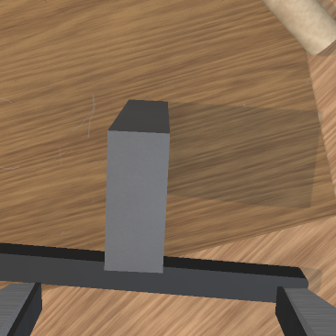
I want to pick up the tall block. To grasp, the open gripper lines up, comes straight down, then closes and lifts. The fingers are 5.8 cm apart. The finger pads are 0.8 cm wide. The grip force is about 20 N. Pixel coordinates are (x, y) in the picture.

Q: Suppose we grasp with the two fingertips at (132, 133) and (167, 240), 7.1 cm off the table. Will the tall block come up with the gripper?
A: No.
